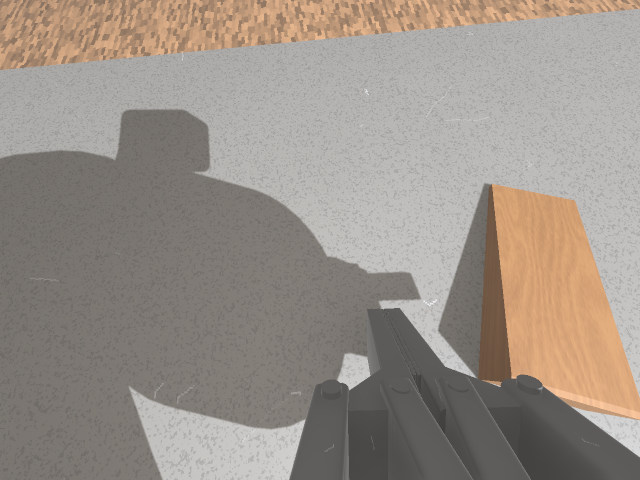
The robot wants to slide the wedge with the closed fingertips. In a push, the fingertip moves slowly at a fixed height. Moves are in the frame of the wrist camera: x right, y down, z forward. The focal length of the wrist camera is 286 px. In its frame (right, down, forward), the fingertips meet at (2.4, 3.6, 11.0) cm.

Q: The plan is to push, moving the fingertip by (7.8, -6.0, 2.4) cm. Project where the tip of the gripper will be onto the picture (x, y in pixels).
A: (538, 188)

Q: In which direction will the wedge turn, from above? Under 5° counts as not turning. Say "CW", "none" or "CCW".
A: CW

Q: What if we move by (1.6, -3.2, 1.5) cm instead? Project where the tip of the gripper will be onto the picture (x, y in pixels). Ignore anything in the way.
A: (413, 249)
